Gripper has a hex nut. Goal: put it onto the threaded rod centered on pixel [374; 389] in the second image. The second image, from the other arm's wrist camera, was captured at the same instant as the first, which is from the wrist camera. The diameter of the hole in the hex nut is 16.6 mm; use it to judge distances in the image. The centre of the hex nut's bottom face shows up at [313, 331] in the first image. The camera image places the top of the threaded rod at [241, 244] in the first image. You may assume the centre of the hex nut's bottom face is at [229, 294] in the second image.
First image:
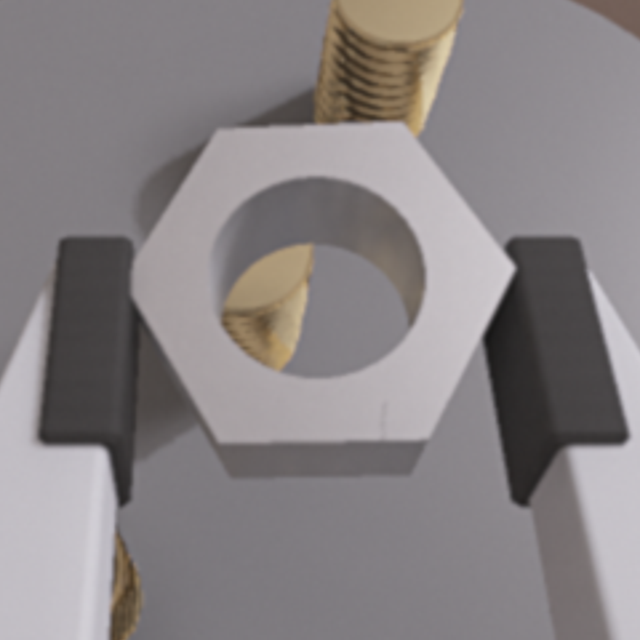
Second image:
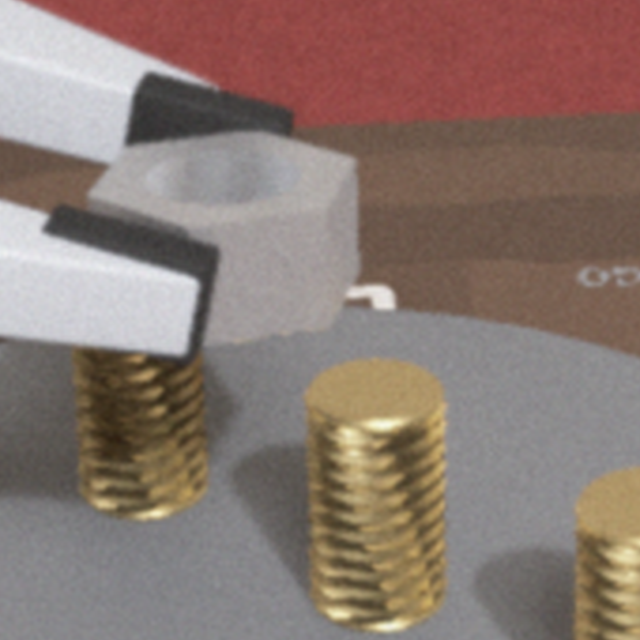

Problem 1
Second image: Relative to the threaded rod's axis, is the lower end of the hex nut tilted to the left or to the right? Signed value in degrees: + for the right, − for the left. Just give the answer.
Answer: 0
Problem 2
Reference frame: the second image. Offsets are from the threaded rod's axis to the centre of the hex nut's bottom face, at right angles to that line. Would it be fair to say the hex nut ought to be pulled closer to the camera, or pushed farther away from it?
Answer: pushed
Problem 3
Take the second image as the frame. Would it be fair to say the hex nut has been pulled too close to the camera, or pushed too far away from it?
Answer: pulled
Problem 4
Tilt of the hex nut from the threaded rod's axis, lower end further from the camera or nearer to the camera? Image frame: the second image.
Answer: nearer
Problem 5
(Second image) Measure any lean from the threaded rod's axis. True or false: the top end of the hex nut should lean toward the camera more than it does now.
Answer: True
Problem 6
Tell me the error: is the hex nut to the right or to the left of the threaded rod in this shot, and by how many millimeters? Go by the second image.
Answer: To the left, 16 millimeters
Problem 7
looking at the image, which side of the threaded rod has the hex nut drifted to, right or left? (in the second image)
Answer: left
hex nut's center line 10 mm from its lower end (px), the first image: [315, 290]
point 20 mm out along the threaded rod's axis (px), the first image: [246, 150]
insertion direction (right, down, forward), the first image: [0.00, 0.41, 0.91]
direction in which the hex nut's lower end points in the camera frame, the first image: [0.08, 0.39, 0.92]
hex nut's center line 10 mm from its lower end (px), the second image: [225, 208]
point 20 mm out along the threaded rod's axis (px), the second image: [371, 228]
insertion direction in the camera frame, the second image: [0.00, 0.89, 0.46]
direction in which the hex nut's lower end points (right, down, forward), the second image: [0.01, 0.92, 0.39]
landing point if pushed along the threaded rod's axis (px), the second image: [234, 405]
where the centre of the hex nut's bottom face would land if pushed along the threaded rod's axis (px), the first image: [301, 377]
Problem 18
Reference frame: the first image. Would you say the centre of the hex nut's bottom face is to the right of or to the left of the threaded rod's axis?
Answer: right
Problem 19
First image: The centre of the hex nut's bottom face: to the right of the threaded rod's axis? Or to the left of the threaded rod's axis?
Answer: right
